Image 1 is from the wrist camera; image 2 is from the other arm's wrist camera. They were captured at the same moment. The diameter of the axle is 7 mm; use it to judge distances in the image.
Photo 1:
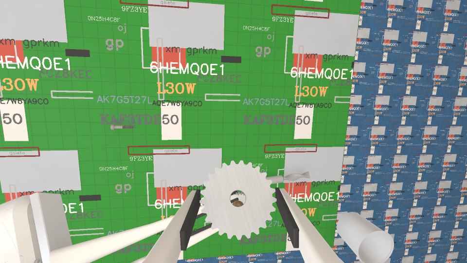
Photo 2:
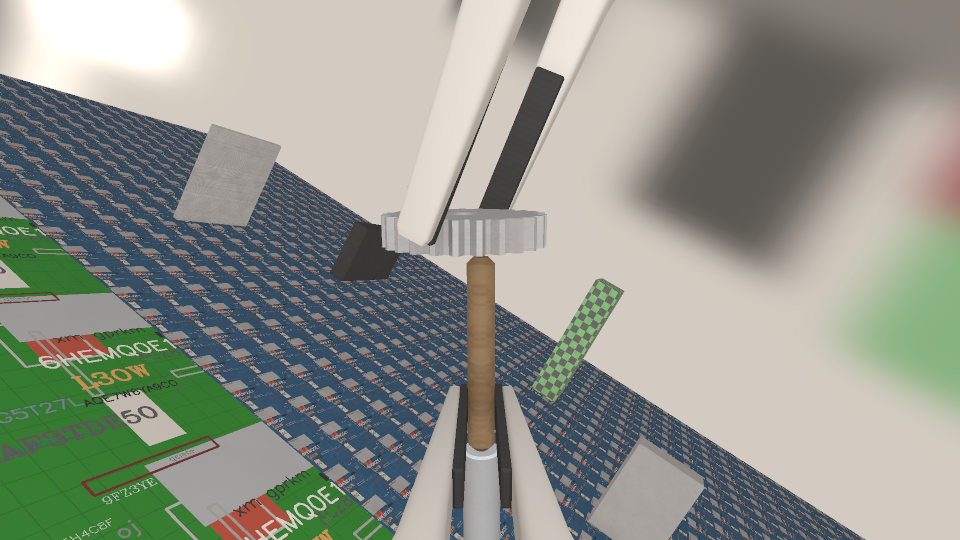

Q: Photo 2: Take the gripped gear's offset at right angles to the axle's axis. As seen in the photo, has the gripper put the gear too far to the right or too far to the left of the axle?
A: It has put it too far to the left.
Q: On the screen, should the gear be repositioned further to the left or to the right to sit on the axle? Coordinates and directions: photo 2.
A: It should be repositioned further to the right.
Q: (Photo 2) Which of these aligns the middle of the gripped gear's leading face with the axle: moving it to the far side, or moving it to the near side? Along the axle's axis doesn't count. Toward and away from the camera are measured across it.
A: near side
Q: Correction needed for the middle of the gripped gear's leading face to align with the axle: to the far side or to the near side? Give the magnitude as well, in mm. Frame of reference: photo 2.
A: near side, 1.8 mm
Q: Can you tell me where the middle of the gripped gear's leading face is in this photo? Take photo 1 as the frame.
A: (237, 198)
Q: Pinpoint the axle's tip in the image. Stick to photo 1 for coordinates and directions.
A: (237, 206)
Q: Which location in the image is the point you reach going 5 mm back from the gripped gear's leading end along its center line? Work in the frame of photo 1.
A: (238, 198)
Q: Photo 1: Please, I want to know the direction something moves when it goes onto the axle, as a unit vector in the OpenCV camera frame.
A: [0.02, 0.27, 0.96]
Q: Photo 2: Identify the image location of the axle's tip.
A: (480, 256)
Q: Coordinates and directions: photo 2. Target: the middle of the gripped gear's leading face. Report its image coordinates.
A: (464, 244)
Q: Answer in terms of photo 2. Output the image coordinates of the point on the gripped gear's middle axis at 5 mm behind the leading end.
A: (464, 224)
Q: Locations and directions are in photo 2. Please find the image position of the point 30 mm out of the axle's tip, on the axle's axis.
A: (480, 131)
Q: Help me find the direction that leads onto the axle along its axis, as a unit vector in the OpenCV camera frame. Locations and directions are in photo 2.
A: [0.00, 0.98, 0.18]
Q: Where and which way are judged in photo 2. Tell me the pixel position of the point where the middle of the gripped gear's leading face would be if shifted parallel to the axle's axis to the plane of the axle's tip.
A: (464, 255)
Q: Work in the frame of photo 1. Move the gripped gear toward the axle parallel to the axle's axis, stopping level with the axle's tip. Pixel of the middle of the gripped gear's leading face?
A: (237, 198)
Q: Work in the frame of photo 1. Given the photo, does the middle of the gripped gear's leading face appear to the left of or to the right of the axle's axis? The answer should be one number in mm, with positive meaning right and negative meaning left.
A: +0.1
